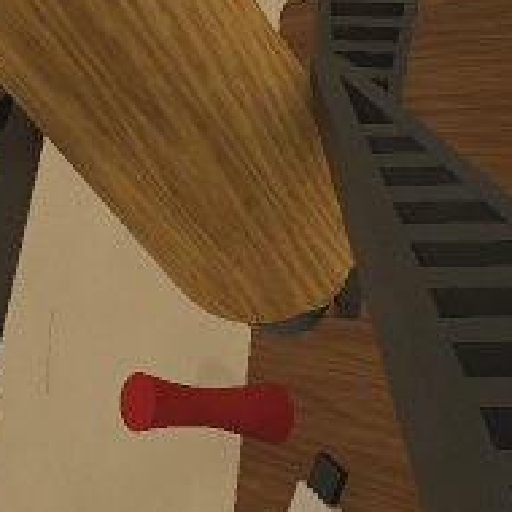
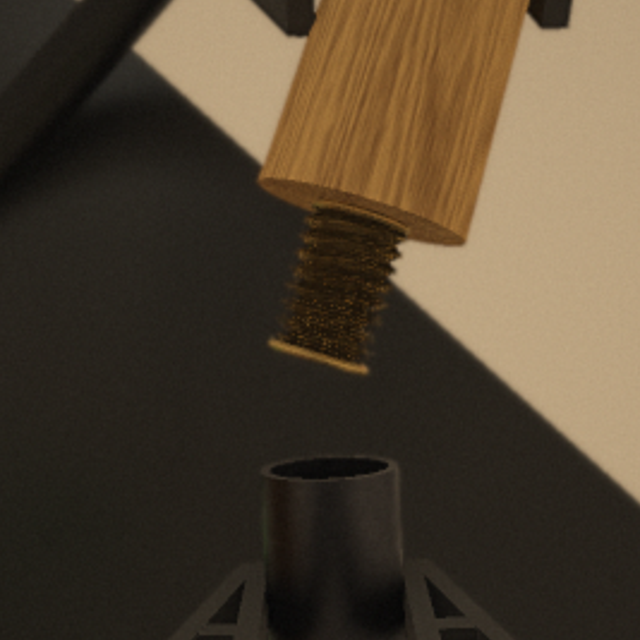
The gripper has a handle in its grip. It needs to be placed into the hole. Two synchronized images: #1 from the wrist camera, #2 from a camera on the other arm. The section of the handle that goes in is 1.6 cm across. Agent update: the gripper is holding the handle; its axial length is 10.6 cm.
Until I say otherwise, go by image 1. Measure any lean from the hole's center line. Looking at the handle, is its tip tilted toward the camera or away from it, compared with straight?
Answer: away
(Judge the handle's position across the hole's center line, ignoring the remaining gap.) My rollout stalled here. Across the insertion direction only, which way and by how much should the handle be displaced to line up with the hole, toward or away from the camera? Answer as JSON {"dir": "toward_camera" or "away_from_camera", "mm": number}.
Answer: {"dir": "away_from_camera", "mm": 11}
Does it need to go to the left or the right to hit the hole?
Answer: left
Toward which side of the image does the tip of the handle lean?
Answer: Right
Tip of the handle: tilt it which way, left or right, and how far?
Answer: 18.7° to the left
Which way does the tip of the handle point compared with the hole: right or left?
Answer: Right
